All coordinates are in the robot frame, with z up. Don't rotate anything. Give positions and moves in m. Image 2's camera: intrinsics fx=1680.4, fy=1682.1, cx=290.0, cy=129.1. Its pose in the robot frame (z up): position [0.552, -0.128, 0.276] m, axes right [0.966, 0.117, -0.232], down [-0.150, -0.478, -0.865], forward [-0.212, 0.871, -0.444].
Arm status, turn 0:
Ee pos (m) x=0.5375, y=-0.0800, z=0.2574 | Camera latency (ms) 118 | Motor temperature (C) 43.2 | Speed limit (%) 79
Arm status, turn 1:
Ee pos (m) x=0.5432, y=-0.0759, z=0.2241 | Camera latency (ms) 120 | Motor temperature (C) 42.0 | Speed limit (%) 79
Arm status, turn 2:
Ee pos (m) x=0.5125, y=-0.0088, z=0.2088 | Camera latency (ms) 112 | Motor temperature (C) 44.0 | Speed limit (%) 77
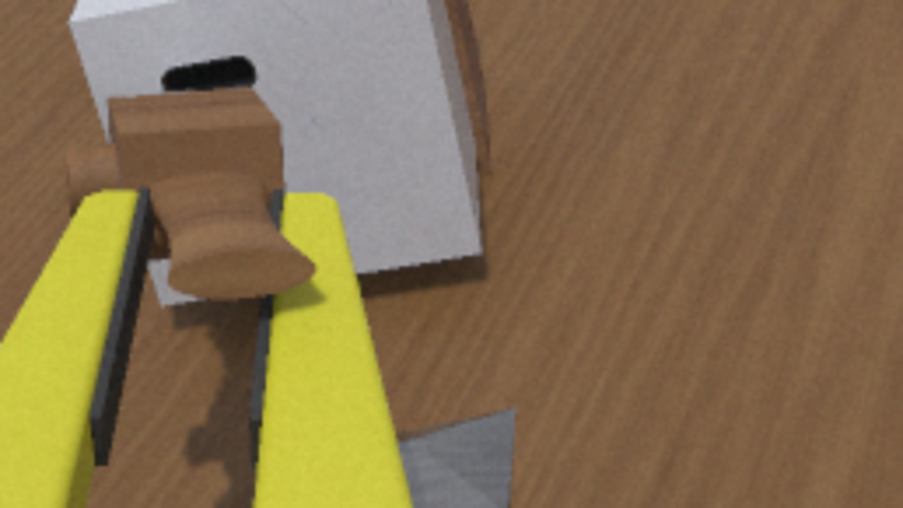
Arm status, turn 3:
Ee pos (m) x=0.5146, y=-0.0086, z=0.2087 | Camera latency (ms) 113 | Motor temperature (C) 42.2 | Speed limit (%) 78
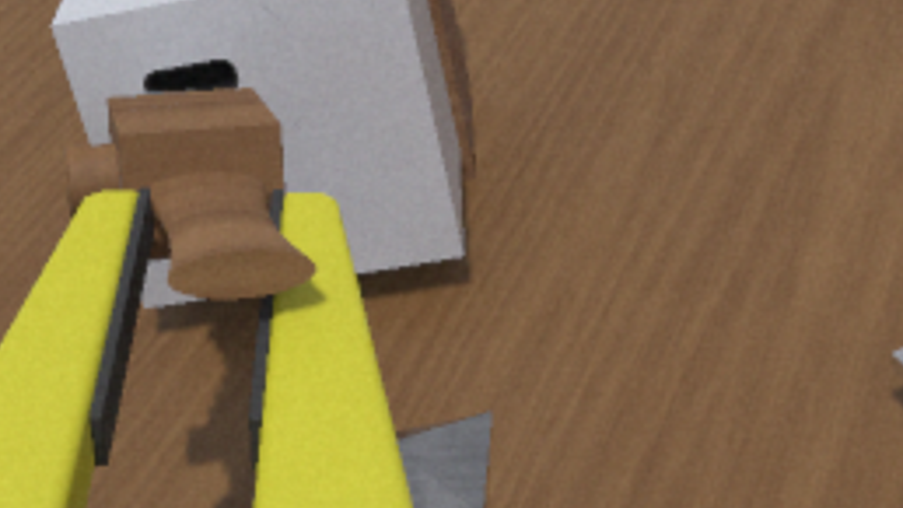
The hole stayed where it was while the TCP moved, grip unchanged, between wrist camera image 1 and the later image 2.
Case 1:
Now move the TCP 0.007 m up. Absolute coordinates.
x=0.5146, y=-0.0086, z=0.2157
